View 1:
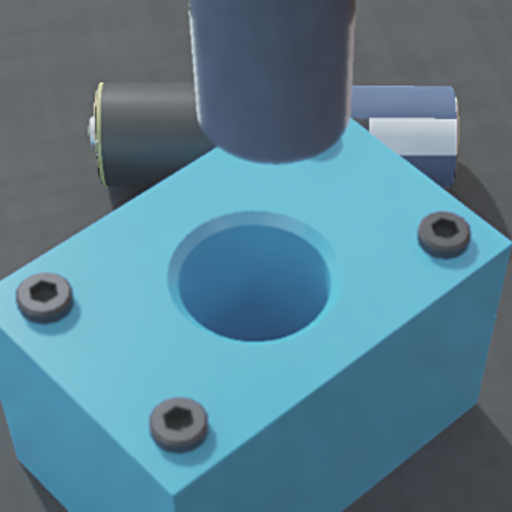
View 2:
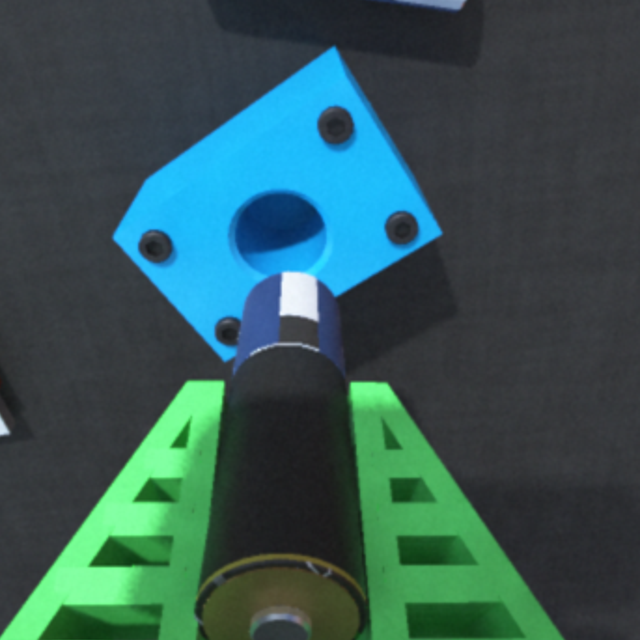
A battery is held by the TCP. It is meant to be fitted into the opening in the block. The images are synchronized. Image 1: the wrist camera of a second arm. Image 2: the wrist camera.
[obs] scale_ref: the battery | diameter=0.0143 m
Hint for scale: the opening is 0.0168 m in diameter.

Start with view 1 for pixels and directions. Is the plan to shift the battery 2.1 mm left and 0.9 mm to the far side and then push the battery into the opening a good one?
Yes. It's already straight, so go ahead.
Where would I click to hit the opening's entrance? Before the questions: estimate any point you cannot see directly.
x=254, y=275
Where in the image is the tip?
x=274, y=112
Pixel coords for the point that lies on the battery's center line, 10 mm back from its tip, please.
x=272, y=27
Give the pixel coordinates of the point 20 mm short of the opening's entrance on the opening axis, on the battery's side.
x=252, y=140
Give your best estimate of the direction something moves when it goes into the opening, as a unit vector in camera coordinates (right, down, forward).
[-0.06, 0.54, 0.84]
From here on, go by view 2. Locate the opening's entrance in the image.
x=280, y=239
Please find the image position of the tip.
x=291, y=313
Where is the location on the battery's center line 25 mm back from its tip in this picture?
x=287, y=423
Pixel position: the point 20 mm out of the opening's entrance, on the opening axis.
x=278, y=292
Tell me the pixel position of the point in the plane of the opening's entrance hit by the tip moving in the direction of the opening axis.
x=291, y=245
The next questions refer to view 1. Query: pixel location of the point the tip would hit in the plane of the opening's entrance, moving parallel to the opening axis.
x=273, y=281
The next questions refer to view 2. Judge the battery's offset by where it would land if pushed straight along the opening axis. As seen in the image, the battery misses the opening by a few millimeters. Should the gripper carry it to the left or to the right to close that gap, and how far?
To the left, 2.0 mm
